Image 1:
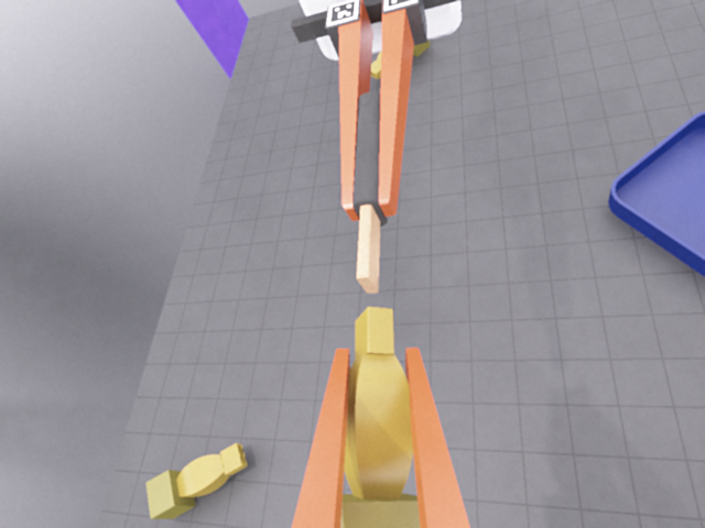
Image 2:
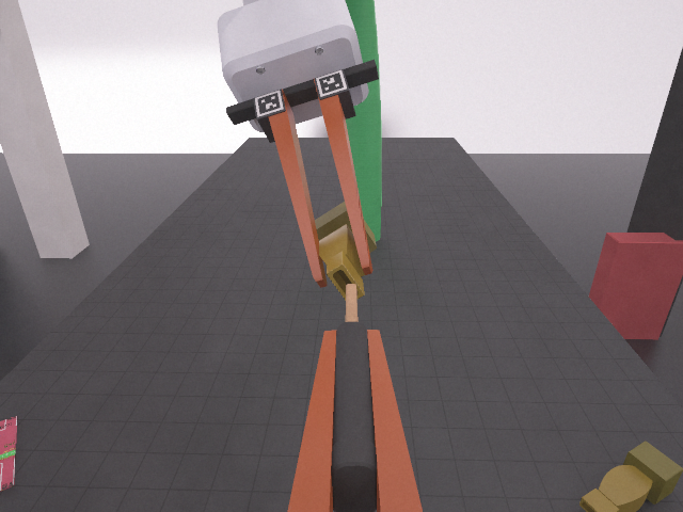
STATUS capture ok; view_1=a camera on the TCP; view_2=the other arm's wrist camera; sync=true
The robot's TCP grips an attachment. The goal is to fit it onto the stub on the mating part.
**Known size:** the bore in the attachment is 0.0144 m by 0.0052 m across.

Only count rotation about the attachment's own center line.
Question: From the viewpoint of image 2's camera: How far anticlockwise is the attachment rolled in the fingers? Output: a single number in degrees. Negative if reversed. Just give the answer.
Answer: 16

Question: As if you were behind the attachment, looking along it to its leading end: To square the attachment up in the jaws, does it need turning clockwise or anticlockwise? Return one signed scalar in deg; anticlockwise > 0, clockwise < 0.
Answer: 16

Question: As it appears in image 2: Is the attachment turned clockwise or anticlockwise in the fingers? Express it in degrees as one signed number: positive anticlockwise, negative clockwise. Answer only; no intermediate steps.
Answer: 16
